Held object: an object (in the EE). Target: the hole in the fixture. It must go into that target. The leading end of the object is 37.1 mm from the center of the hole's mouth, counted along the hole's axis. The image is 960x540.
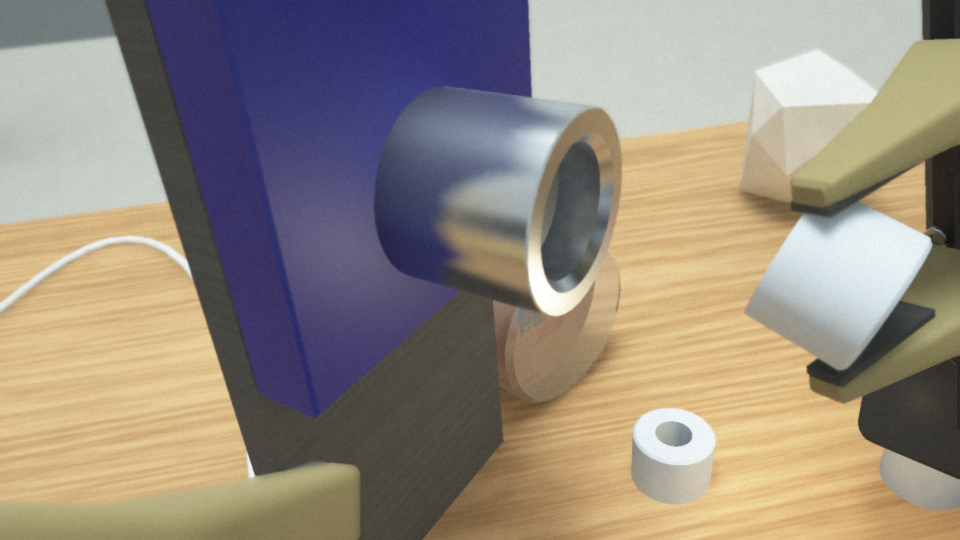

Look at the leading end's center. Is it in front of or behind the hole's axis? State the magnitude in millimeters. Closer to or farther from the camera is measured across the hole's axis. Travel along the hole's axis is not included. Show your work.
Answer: Leading end at [785, 251], hole at [579, 214]
Gap along the axis ≈ 37.1 mm
Pushed straight in, it lands at [582, 209]
Its miss has a component of 1.7 px away from the viewer
Scale that way ≈ 2.07 px/mm
Offset = 1.7 / 2.07 = 0.8 mm
Answer: 0.8 mm behind
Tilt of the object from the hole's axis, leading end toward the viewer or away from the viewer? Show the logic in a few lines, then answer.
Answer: If it were straight, the object would be seen about 82° from end-on
It's seen about 86° from end-on
Its tail end leans 86 - 82 = 4° away from the viewer, so its leading end points toward the viewer
Answer: Toward
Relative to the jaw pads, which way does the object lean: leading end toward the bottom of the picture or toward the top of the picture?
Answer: Up
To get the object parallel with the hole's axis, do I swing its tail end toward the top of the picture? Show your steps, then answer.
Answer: Leading end at [785, 251]
10 mm back along its center line: [842, 282]
If it were straight, that would be at [850, 264]
The difference has a component of 19.4 px toward the bottom of the picture
At about 6.26 px/mm, that's 19.4 / 6.26 = 3.1 mm
Its tail end leans asin(3.1 / 10) = 18° that way, so its leading end points toward the top of the picture
Answer: Yes
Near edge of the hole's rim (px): [549, 208]
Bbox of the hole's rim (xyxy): [546, 143, 609, 282]
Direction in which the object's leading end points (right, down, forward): [-0.77, -0.52, 0.37]
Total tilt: 19 degrees
